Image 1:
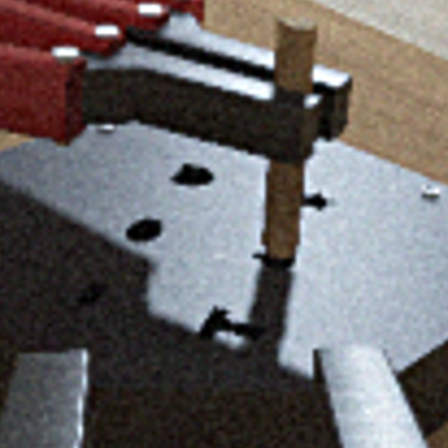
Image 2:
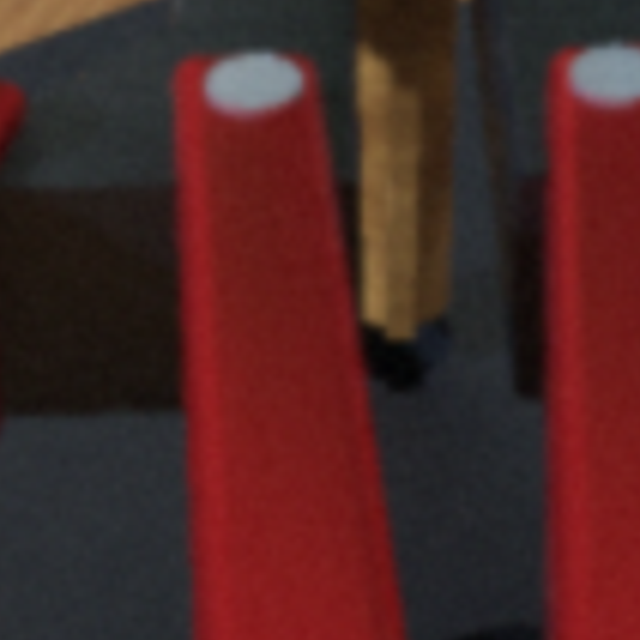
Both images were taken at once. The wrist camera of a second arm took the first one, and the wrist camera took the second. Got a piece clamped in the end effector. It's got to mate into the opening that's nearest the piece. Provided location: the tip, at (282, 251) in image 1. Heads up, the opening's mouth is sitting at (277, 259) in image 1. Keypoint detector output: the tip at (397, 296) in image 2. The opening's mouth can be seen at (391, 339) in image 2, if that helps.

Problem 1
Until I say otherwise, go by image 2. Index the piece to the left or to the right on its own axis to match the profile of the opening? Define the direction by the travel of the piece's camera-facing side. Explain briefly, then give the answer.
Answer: Across its tip, its midline runs from (345, 296) to (449, 295)
Matched to the opening, that would run from (346, 303) to (447, 289)
So it's rolled about 11° to the left
=> Right
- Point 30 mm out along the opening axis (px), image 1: (290, 134)
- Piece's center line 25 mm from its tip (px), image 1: (290, 147)
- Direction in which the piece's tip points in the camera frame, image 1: [-0.05, 0.87, 0.48]
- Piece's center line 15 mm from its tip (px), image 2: (401, 106)
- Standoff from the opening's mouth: 2.7 mm
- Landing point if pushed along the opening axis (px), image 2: (397, 328)
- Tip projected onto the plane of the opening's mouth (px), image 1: (280, 261)
